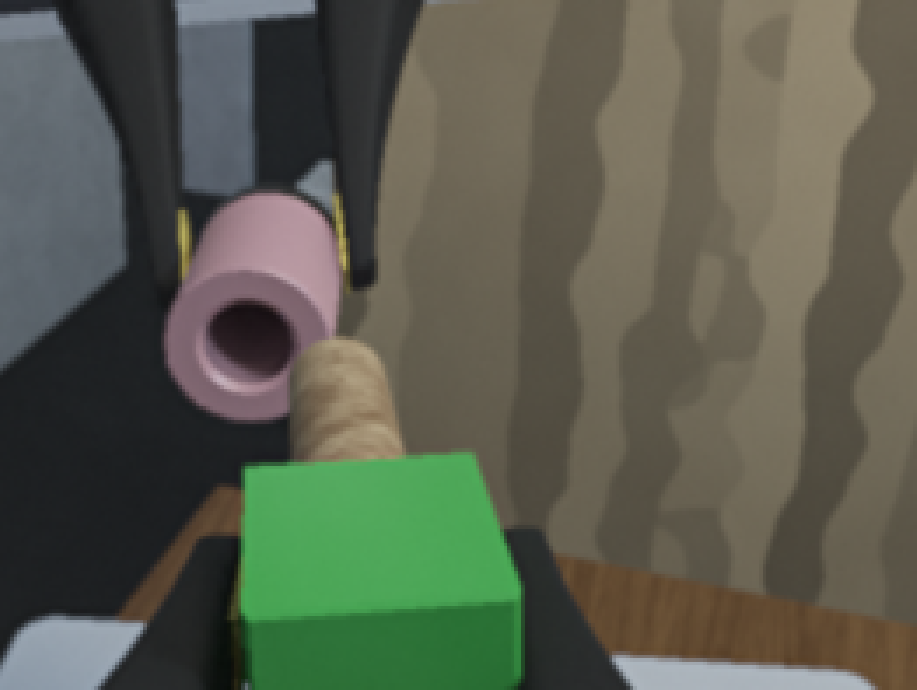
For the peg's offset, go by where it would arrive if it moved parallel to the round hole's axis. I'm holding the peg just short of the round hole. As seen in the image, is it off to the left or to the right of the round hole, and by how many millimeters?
To the right, 12.2 mm
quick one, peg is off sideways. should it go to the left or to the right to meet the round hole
to the left
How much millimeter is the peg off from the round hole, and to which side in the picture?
12.2 mm to the right
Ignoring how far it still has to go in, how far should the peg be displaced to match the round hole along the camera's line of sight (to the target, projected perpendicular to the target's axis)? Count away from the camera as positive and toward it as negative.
+10.4 mm
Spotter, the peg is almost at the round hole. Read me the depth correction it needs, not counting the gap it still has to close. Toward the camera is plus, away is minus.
-10.4 mm
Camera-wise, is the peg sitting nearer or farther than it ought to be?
nearer
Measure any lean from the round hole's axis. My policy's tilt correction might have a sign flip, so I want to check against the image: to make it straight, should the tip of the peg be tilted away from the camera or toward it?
The tip should be tilted toward the camera.
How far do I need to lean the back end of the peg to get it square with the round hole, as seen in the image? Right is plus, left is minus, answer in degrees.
-4.7°
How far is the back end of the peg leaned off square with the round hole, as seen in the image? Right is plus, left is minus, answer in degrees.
4.7°
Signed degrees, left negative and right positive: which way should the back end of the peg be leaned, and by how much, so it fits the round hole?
-4.7°
